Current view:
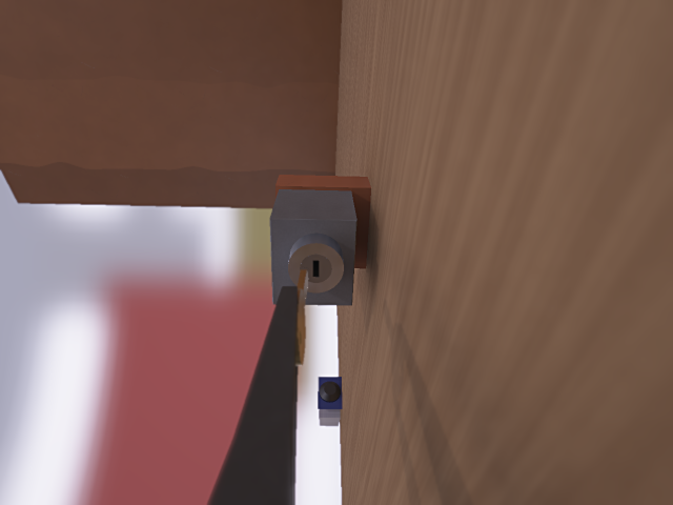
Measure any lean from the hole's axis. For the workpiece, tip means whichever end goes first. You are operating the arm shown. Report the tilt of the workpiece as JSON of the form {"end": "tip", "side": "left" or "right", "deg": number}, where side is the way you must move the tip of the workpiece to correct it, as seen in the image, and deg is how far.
{"end": "tip", "side": "left", "deg": 2}

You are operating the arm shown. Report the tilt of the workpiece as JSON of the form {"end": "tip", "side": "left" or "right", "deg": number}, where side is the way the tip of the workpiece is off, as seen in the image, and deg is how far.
{"end": "tip", "side": "right", "deg": 2}

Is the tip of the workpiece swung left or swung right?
It's swung right.

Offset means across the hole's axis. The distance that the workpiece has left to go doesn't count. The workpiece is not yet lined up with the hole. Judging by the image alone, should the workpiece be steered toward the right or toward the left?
Toward the right

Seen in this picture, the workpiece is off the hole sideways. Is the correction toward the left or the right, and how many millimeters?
Toward the right, 4.0 mm

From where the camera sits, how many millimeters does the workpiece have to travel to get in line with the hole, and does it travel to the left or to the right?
4.0 mm, to the right

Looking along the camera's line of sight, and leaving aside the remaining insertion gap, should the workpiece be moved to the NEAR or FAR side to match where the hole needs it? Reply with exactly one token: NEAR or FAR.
FAR

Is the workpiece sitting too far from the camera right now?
No

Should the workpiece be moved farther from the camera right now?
Yes

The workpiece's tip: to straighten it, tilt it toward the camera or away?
Toward, by 2°.

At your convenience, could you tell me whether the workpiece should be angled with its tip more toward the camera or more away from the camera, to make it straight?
Toward
